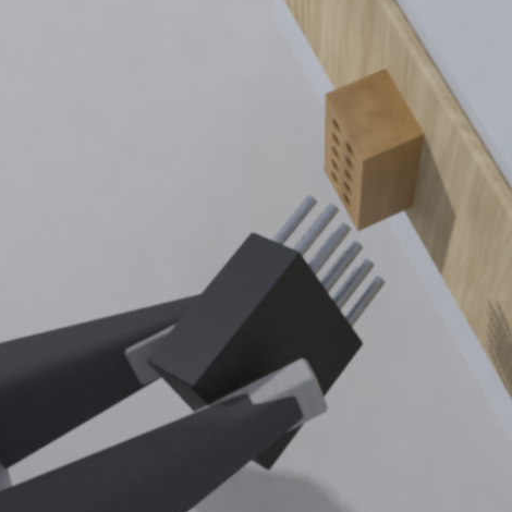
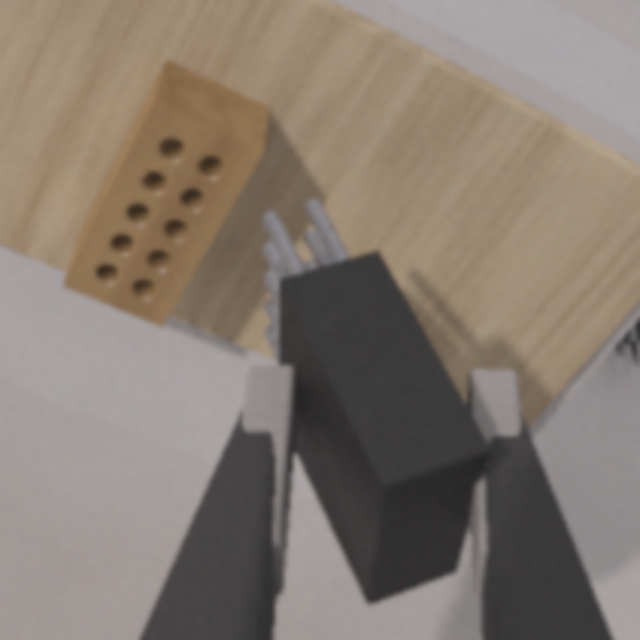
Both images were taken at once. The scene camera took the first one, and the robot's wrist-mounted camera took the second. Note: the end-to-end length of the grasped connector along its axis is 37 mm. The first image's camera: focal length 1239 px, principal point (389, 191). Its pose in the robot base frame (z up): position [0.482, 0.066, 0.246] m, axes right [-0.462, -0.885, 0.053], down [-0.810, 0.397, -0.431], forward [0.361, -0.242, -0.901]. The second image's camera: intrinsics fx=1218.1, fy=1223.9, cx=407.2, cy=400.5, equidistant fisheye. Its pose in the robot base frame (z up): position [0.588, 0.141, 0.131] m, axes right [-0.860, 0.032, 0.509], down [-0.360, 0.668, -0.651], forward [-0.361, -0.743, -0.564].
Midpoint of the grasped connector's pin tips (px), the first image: (347, 240)
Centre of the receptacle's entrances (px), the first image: (342, 166)
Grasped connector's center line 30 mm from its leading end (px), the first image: (238, 380)
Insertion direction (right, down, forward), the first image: [0.89, -0.40, 0.24]
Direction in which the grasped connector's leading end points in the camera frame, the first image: [0.57, -0.74, 0.36]
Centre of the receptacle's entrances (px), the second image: (157, 222)
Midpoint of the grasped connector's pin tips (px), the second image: (290, 270)
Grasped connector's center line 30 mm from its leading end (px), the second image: (395, 476)
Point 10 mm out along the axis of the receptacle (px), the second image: (145, 271)
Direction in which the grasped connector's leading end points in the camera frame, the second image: [-0.42, -0.77, 0.48]
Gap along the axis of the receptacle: 6.9 mm
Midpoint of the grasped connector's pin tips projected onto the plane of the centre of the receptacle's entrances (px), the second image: (293, 237)
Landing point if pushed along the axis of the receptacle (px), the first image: (383, 223)
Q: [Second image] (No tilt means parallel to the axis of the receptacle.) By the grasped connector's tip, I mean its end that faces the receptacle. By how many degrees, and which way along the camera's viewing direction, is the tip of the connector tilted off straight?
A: 10° toward the camera
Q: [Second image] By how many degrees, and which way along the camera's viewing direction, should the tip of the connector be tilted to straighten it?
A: 10° away from the camera
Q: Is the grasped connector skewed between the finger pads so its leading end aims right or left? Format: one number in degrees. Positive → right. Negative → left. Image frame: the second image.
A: -25
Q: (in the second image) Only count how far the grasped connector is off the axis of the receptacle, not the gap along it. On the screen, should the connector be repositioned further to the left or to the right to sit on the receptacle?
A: It should be repositioned further to the left.
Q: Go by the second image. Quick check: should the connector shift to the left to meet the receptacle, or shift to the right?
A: It should shift to the left.
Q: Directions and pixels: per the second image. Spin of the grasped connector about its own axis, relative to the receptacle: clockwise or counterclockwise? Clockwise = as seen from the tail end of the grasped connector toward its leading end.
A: Counterclockwise
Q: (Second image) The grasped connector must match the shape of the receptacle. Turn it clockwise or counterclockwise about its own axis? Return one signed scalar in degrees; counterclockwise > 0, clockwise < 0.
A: -29
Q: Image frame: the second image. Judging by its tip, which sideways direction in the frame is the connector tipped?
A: Left
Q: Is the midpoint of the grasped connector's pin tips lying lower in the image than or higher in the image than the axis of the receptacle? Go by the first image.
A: Lower
